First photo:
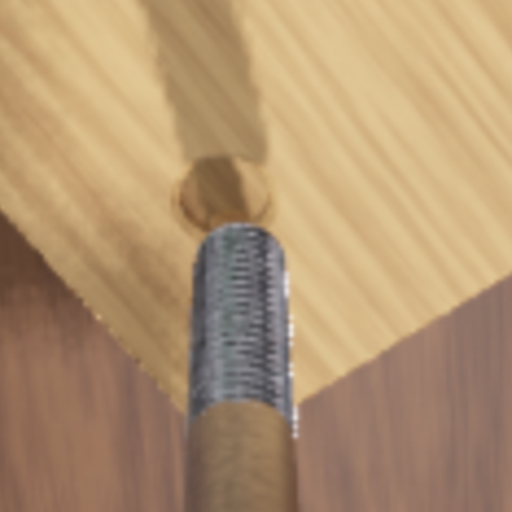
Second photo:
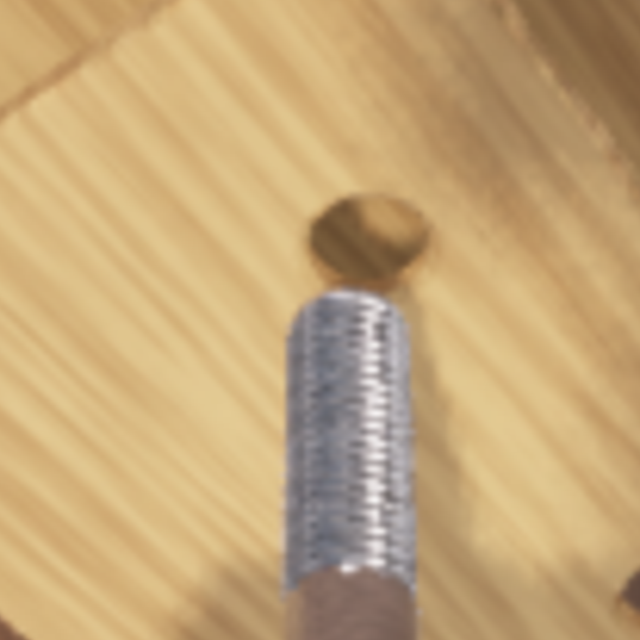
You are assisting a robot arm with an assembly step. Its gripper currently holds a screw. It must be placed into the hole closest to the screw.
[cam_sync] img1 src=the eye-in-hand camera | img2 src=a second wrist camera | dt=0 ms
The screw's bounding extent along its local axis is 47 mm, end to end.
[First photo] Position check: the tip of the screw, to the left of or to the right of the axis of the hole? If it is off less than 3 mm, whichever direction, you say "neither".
neither
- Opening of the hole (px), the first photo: [224, 200]
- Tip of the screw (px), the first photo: [240, 260]
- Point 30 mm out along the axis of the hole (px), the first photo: [220, 402]
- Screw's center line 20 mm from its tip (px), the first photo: [240, 404]
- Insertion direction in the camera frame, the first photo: [0.00, -0.36, 0.93]
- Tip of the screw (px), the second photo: [348, 335]
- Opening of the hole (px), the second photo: [368, 253]
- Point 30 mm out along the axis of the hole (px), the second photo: [373, 571]
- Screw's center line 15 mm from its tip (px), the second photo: [349, 496]
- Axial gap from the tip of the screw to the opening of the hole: 9.3 mm
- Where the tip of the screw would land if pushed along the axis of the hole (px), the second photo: [347, 245]
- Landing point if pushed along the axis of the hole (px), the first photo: [240, 206]
